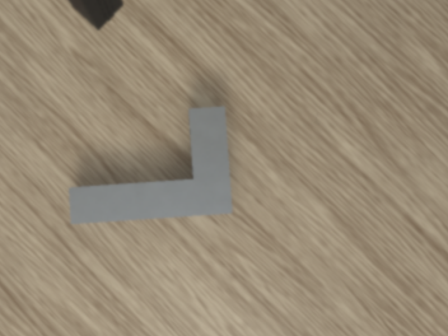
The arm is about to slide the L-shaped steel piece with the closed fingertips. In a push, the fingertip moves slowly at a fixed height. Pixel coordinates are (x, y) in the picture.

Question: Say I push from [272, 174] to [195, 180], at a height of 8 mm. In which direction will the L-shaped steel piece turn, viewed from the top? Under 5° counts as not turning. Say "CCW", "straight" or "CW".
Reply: straight

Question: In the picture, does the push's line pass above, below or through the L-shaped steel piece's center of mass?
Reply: Through it

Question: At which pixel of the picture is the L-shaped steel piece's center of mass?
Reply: [169, 182]
